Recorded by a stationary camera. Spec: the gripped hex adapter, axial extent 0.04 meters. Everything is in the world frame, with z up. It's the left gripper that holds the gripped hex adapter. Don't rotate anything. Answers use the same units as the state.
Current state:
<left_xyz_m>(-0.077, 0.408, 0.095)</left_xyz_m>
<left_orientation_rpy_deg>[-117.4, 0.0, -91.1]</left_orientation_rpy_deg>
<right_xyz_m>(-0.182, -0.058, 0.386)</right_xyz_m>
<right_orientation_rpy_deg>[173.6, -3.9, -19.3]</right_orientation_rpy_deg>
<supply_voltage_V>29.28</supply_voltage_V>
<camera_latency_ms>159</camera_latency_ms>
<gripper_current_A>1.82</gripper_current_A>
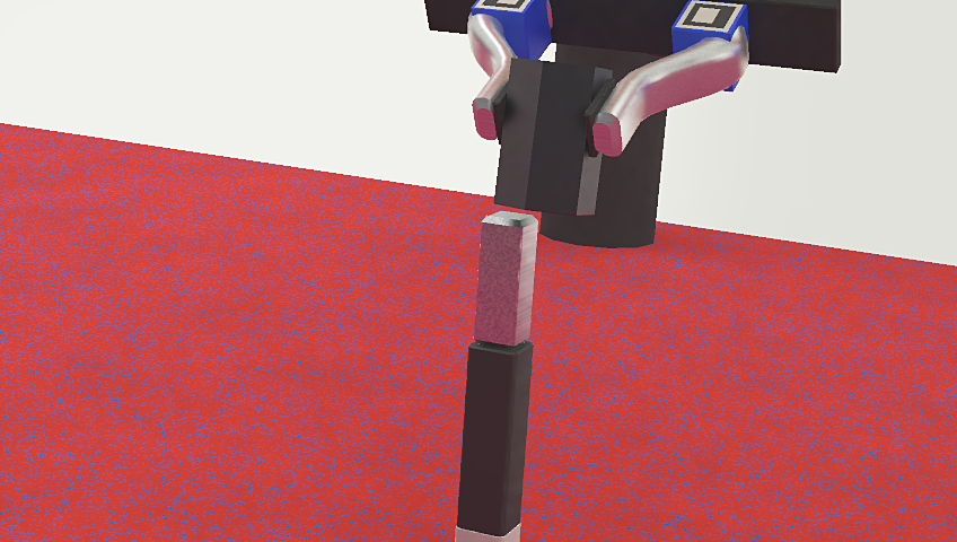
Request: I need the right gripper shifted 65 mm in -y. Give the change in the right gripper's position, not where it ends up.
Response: (0.000, -0.065, 0.000)
